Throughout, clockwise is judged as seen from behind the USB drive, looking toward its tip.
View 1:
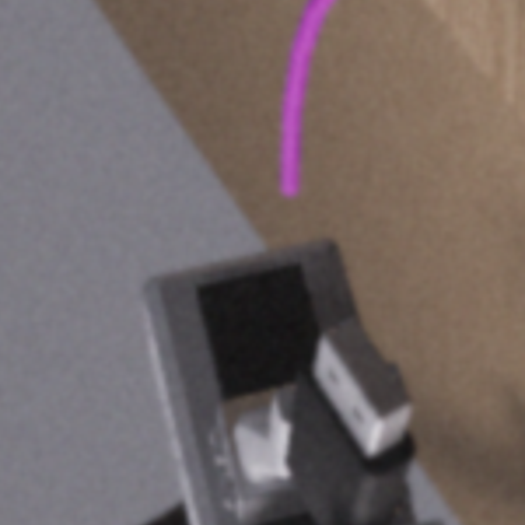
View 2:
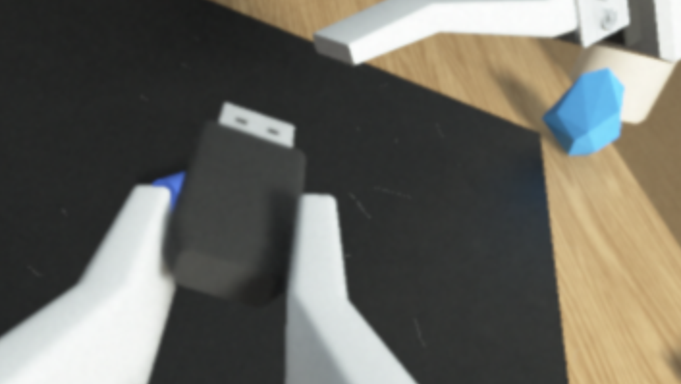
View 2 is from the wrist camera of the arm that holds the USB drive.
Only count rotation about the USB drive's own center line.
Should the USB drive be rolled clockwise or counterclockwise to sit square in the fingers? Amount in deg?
17° counterclockwise
